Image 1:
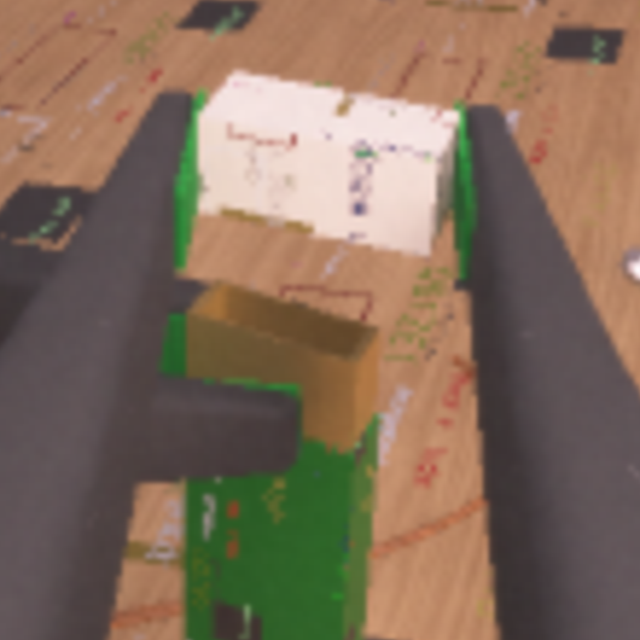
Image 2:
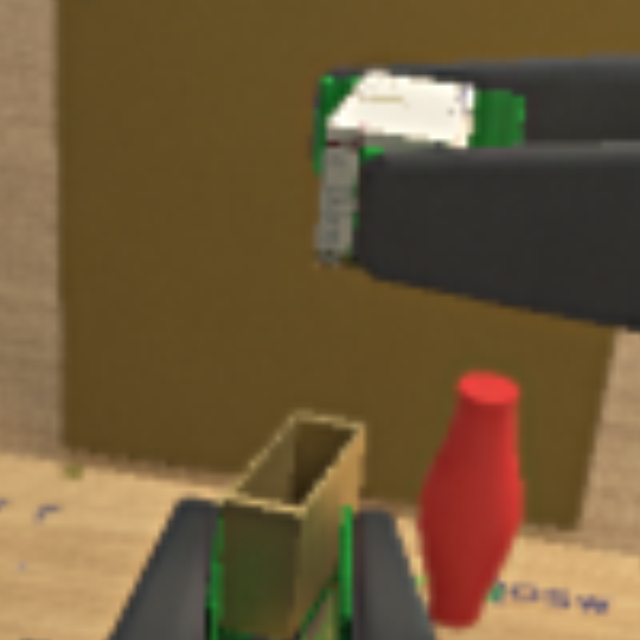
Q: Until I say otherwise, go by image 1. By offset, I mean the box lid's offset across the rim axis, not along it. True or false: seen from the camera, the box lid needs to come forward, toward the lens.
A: False
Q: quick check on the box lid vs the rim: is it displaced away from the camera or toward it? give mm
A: toward the camera, 10.0 mm
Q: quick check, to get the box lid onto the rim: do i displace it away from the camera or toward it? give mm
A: away from the camera, 10.0 mm
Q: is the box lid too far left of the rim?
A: no
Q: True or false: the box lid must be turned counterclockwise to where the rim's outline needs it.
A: False
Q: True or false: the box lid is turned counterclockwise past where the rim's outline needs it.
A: True
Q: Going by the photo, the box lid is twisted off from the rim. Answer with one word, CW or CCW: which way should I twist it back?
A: CW
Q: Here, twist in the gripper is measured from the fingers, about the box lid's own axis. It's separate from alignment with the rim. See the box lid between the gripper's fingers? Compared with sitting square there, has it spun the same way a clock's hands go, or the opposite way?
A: It has spun the same way as a clock's hands, by 16°.
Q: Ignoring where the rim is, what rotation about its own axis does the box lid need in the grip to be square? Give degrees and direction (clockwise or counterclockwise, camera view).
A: 16° counterclockwise
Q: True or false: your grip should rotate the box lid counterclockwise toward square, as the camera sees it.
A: True
